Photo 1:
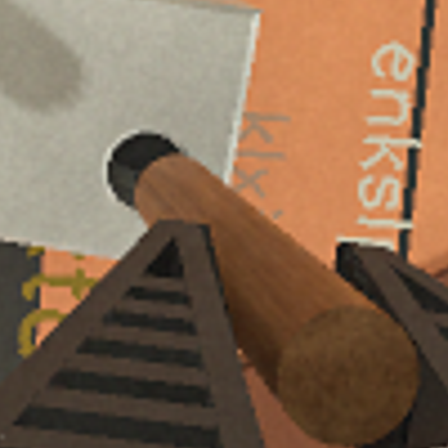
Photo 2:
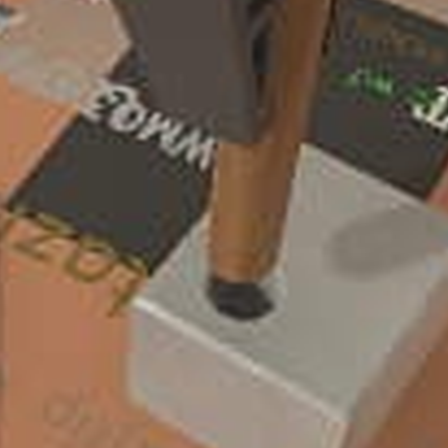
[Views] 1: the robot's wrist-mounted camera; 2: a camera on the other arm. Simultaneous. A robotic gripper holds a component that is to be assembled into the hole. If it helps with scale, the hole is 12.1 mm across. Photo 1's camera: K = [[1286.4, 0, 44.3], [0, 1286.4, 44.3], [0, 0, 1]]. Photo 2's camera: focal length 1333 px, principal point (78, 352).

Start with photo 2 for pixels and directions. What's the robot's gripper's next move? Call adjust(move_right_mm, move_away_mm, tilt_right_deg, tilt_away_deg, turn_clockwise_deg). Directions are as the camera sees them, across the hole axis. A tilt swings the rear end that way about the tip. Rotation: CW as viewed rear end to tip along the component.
adjust(1.2, 3.0, 0, 6, 0)
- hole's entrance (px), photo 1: (147, 173)
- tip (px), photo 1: (175, 195)
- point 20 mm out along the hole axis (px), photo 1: (154, 202)
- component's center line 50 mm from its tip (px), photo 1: (262, 286)
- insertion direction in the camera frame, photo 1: [0.03, -0.10, 0.99]
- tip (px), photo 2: (242, 251)
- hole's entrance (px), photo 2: (244, 287)
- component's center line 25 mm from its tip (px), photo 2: (256, 161)
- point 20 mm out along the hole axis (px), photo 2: (256, 213)
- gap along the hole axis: 13.7 mm
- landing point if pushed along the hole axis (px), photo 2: (234, 301)
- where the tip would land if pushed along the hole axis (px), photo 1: (168, 175)

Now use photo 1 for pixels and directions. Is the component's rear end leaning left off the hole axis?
no

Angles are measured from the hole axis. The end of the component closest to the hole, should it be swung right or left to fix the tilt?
It should be swung right.
